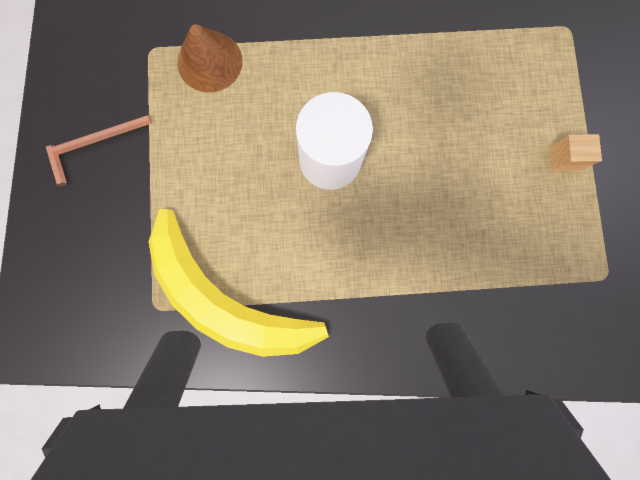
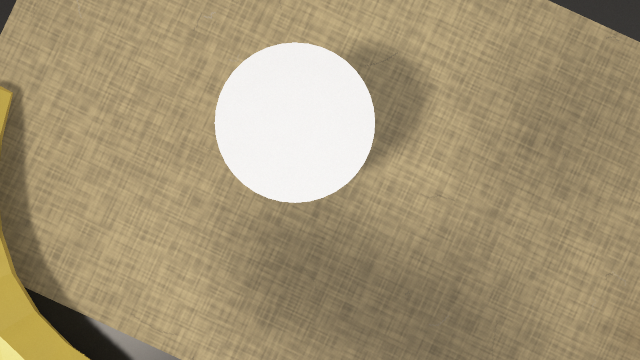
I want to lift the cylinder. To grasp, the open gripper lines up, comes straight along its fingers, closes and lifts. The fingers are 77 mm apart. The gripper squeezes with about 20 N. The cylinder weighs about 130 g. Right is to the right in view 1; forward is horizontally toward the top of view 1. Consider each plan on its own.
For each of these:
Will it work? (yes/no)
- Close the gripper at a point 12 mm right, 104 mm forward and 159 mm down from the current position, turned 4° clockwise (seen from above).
no
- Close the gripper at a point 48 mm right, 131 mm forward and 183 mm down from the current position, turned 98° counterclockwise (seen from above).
no
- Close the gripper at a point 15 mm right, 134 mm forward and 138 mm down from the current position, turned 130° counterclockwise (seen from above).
yes
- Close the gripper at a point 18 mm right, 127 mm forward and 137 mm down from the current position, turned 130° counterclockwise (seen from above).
yes
